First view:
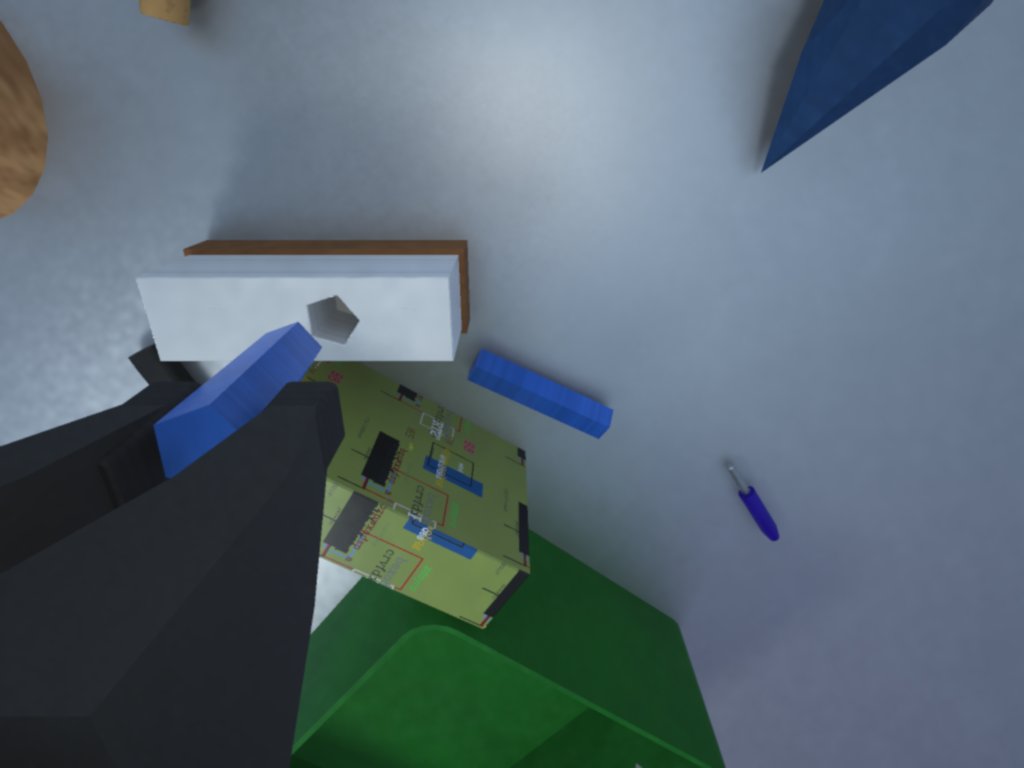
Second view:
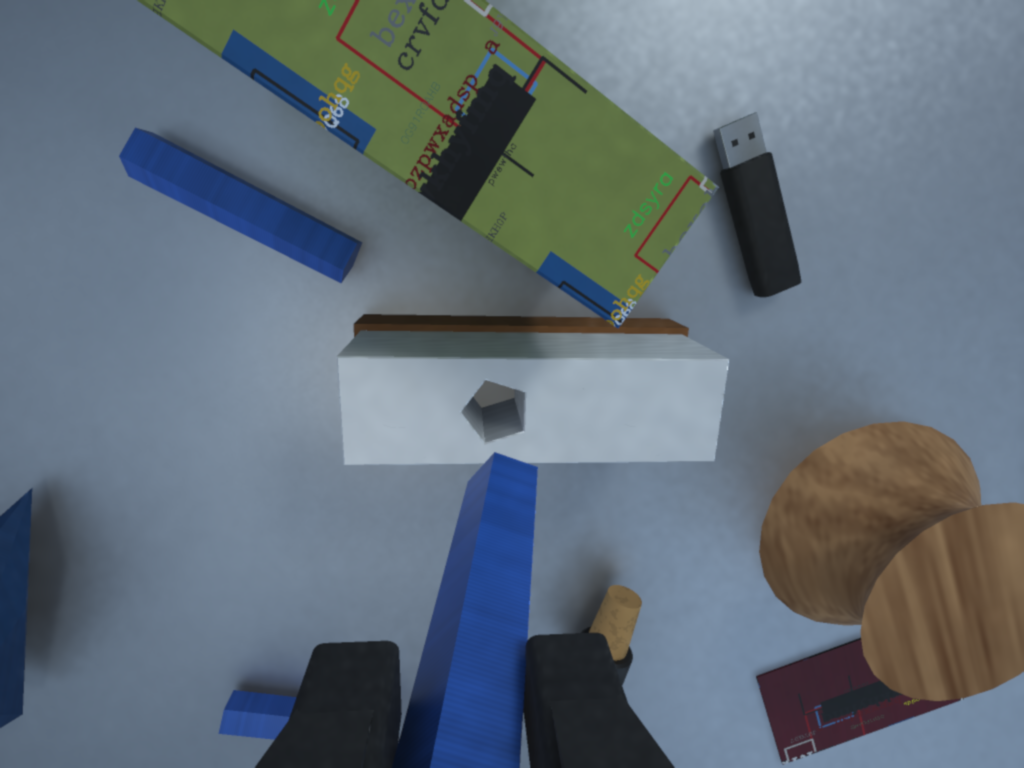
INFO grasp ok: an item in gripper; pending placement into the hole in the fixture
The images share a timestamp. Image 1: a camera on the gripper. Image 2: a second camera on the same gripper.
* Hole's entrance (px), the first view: [331, 320]
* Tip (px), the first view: [292, 348]
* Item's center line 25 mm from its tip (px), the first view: [267, 376]
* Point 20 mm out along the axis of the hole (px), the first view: [310, 343]
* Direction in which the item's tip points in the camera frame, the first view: [-0.15, -0.31, 0.94]
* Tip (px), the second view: [505, 484]
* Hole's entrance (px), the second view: [496, 412]
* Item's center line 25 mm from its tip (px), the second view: [491, 577]
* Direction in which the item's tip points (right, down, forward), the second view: [0.07, -0.40, 0.91]
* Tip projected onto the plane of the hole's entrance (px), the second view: [496, 425]
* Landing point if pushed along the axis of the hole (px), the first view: [329, 310]
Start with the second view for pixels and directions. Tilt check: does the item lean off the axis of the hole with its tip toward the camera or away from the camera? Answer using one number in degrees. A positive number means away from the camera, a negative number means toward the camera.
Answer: -6
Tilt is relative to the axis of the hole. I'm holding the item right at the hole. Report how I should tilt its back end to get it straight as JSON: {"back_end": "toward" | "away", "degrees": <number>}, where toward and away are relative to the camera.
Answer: {"back_end": "toward", "degrees": 6}
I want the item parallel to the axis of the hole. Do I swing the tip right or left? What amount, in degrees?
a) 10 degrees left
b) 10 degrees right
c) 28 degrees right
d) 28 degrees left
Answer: a
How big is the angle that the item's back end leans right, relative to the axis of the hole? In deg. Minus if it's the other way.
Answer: -10
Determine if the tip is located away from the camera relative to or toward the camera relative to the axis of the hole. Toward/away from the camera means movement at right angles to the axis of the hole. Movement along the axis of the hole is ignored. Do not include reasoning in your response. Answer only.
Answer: Away
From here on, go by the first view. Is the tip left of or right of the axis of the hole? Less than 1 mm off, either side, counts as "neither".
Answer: neither
